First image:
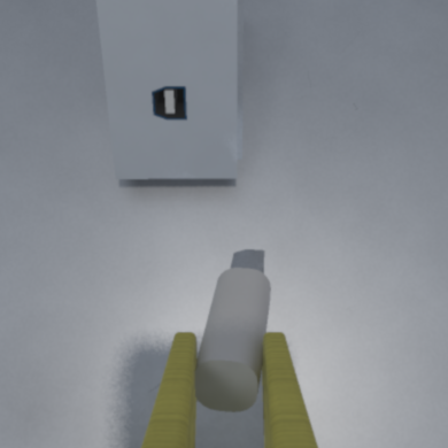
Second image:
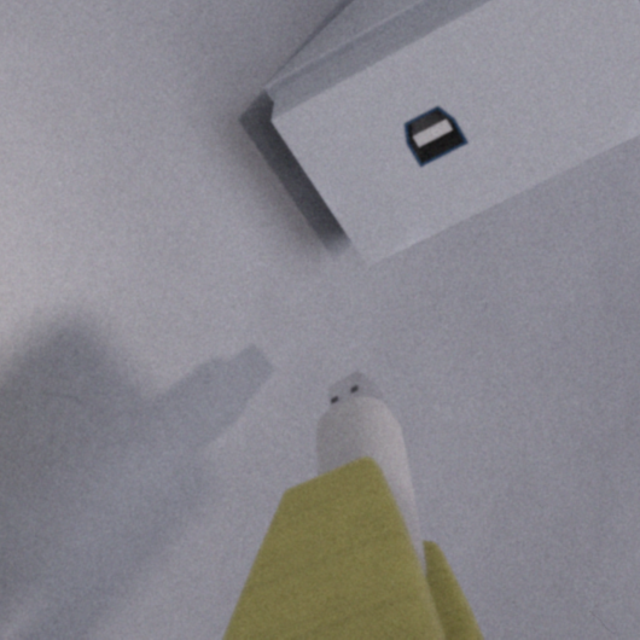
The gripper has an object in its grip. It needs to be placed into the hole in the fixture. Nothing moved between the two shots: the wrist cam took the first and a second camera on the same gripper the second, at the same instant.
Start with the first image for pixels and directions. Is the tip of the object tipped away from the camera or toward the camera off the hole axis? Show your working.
If it were straight, the object would be seen about 38° from end-on
It's seen about 30° from end-on
Its back end leans 38 - 30 = 8° toward the camera, so its tip points away from the camera
Final answer: away
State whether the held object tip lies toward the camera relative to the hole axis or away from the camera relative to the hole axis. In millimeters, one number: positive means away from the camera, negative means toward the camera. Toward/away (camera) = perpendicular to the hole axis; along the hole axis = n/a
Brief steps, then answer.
The first image: tip at (249, 263), hole at (169, 103)
The second image: tip at (354, 394), hole at (432, 135)
Let g be the gap along the axis, d the offset away from the first image's camera, and s the offset to the right in the first image
s ≈ 21.6 mm
In the first image it looks 33.8 mm out along the axis: 0.43 g + 0.9 d - 0.12 s = 33.8
In the second image it looks -17.7 mm across the axis (right is positive): -0.95 d + 0.3 s = -17.7
Solving: g = 31.4 mm, d = 25.5 mm
Final answer: 25.5
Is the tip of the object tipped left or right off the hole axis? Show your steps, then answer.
Tip at (249, 263)
30 mm back along its center line: (234, 337)
If it were straight, that would be at (252, 354)
The difference has a component of 18.9 px left
At about 4.96 px/mm, that's 18.9 / 4.96 = 3.8 mm
Its back end leans asin(3.8 / 30) = 7° that way, so its tip points right
Final answer: right
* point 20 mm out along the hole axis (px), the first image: (163, 140)
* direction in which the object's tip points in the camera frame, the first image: [0.12, -0.42, 0.90]
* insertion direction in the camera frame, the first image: [0.00, -0.55, 0.84]
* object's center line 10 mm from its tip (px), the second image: (358, 426)
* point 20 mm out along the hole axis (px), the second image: (439, 188)
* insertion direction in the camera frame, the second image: [0.00, -0.55, 0.84]
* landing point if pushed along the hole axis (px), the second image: (355, 286)
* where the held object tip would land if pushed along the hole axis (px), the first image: (246, 191)
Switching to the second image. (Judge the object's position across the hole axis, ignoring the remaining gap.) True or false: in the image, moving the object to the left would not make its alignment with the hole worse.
False
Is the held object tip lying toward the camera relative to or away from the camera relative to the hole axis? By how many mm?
29.7 mm away
